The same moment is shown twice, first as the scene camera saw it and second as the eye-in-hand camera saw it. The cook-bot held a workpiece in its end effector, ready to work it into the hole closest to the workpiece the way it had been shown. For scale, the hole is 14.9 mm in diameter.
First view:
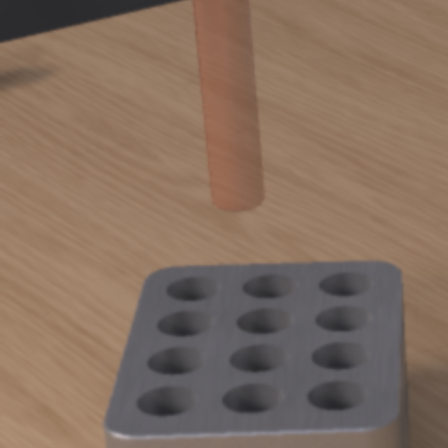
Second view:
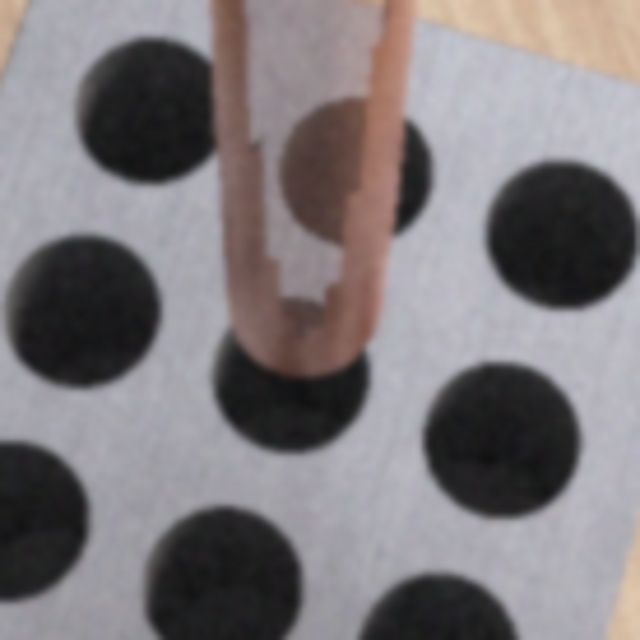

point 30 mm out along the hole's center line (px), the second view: [290, 298]
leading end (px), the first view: [238, 201]
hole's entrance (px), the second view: [291, 375]
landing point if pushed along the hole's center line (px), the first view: [251, 353]
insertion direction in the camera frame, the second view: [-0.04, 0.35, 0.93]
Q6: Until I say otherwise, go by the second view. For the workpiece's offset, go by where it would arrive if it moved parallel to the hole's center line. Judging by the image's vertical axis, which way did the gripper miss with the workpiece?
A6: Down
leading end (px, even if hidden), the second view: [305, 301]
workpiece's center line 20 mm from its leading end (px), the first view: [231, 125]
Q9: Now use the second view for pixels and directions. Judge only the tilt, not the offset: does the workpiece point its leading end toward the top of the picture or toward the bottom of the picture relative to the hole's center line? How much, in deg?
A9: 1.5° down
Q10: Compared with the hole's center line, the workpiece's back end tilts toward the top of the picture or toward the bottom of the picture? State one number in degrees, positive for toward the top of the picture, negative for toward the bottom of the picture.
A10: 1.5
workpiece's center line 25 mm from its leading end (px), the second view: [307, 212]
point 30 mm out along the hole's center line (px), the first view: [250, 250]
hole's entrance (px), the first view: [259, 358]
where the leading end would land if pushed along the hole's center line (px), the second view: [303, 408]
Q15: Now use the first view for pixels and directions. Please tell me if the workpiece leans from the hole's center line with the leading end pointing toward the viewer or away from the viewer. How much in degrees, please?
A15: 1.5° away
